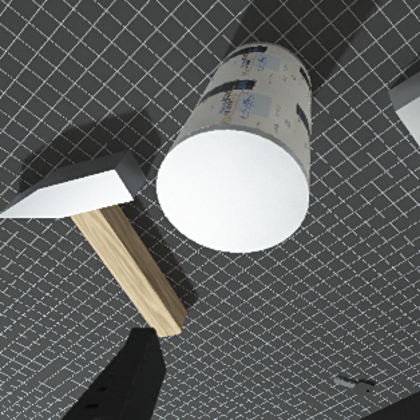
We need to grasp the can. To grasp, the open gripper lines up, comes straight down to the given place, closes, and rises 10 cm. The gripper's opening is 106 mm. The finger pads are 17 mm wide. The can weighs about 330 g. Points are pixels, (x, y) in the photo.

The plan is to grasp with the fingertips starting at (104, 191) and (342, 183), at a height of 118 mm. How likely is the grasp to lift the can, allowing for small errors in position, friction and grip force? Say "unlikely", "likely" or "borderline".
likely
